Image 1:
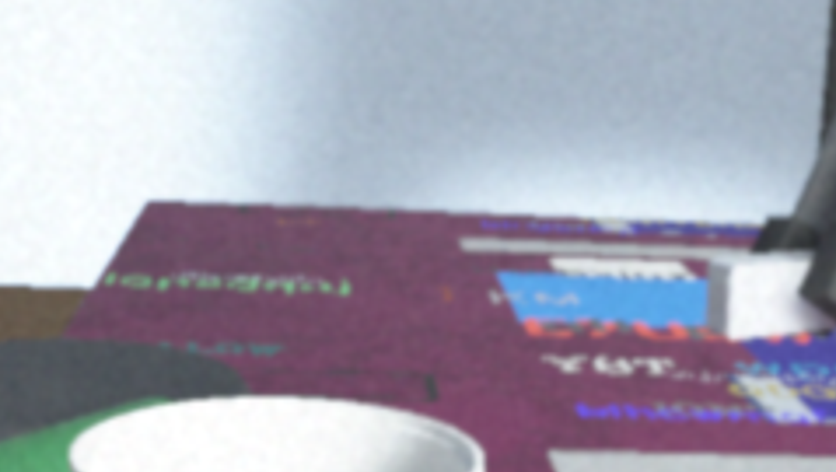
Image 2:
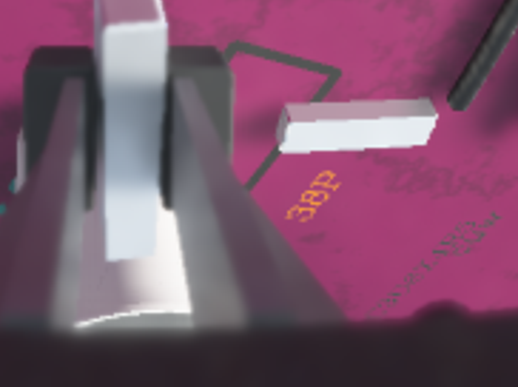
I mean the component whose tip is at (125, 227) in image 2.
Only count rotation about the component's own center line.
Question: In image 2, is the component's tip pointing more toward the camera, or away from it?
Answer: away
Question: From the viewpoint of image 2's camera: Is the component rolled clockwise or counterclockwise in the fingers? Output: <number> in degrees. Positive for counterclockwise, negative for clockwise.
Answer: 7
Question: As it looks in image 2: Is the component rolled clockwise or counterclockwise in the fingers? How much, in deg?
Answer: counterclockwise, 7°
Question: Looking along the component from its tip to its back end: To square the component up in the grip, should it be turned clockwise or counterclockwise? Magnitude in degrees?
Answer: counterclockwise, 7°
